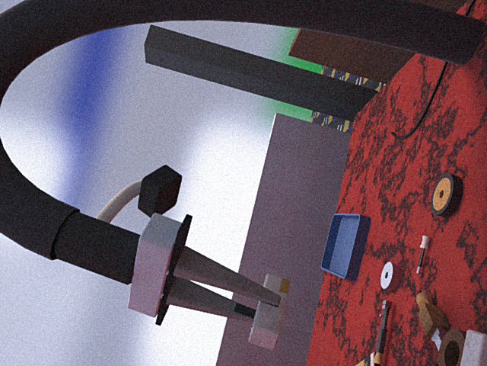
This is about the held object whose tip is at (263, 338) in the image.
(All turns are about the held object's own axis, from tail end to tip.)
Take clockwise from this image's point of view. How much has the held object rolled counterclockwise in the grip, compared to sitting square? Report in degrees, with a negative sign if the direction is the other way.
5

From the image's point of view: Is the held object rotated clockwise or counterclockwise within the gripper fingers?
Counterclockwise

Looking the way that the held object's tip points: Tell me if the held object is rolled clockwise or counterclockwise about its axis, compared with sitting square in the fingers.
Clockwise

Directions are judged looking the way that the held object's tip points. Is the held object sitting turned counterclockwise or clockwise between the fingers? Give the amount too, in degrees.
Clockwise, 5 degrees
